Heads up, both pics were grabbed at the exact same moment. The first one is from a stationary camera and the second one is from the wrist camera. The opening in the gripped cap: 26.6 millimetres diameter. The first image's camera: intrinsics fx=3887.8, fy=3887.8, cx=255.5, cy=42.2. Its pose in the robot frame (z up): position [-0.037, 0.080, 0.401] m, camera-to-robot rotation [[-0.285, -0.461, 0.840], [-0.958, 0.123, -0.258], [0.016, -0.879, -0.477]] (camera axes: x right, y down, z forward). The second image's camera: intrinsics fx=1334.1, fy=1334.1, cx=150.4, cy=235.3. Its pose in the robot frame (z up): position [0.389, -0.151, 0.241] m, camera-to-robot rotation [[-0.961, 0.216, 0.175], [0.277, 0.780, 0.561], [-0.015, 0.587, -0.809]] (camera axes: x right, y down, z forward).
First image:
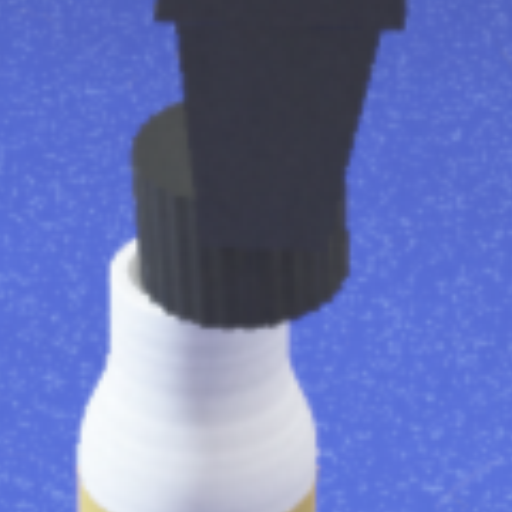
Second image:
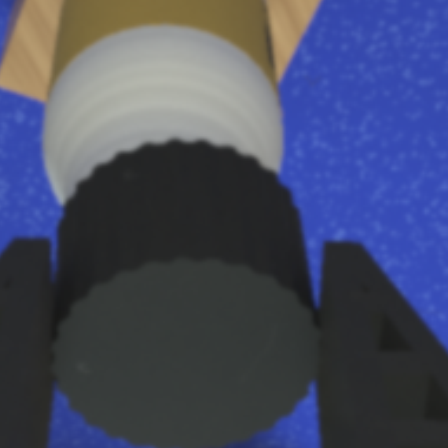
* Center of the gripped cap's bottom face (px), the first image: [244, 270]
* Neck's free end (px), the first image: [200, 269]
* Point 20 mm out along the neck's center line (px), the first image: [201, 148]
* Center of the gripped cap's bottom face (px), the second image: [179, 238]
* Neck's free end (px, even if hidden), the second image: [160, 272]
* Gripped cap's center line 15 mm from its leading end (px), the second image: [184, 322]
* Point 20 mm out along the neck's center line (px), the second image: [159, 379]
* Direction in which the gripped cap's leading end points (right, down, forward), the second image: [-0.02, -0.64, 0.77]
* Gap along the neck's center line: 1 mm
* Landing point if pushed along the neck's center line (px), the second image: [179, 232]
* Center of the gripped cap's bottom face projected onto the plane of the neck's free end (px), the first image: [244, 278]
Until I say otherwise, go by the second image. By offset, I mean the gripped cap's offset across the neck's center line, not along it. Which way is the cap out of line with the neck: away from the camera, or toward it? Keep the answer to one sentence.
It is out of line toward the camera.
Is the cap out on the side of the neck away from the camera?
No
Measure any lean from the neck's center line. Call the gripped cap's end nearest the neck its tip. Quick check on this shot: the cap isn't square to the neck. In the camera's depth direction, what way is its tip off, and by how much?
Toward the camera, 4°
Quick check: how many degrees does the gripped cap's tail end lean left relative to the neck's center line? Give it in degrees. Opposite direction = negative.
-2
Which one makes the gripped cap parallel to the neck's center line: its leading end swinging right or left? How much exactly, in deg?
2° right
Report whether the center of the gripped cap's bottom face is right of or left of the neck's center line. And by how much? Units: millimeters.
2 mm right
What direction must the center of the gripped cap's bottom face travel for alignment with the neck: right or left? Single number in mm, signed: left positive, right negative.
2
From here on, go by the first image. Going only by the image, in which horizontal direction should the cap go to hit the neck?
Leftward
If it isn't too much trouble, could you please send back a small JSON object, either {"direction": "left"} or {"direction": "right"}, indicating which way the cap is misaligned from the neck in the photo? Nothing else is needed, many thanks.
{"direction": "right"}
